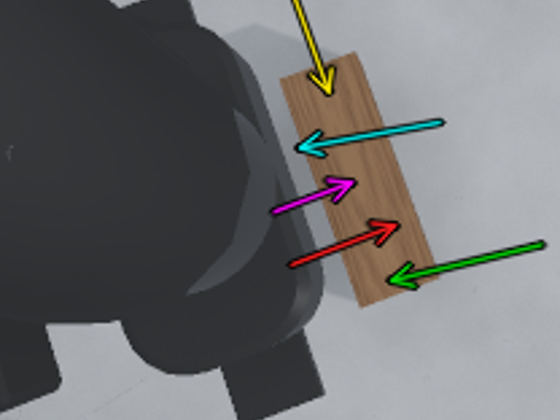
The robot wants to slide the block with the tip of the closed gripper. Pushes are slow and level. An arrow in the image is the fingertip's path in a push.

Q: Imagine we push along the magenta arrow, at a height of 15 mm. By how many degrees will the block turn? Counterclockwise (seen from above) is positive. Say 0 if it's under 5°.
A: 0
